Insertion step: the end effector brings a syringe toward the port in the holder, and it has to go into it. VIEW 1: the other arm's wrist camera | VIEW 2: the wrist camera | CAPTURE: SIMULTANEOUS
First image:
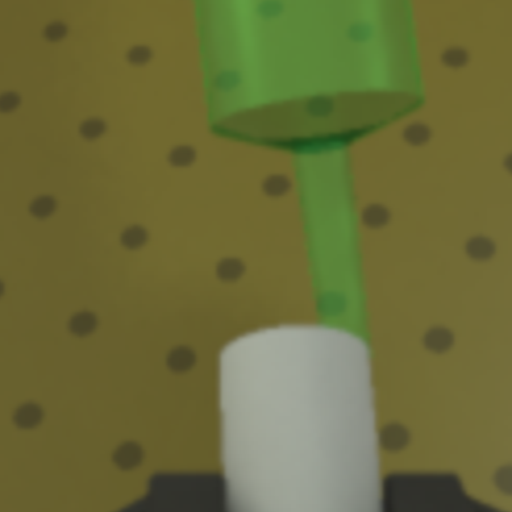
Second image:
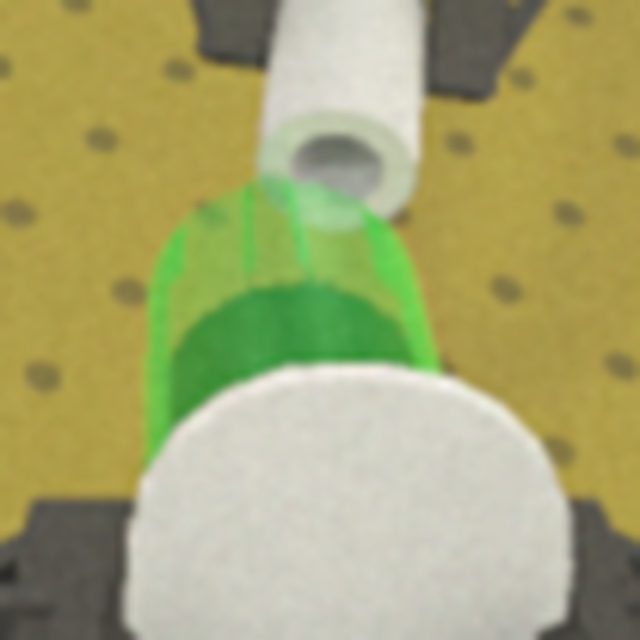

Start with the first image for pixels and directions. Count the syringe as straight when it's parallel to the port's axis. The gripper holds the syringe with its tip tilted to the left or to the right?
The tip is tilted to the right.

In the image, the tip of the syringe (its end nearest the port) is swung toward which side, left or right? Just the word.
right

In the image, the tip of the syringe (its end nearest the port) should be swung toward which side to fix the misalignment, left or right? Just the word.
left

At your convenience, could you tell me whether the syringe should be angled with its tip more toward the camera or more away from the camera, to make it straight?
Toward

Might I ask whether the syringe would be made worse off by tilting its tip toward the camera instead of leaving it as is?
No

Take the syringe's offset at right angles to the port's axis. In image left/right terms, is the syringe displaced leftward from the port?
No

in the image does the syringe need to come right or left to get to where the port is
left

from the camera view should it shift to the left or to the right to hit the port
to the left

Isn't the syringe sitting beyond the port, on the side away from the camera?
Yes

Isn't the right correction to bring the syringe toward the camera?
Yes

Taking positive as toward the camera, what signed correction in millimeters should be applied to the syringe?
+4 mm
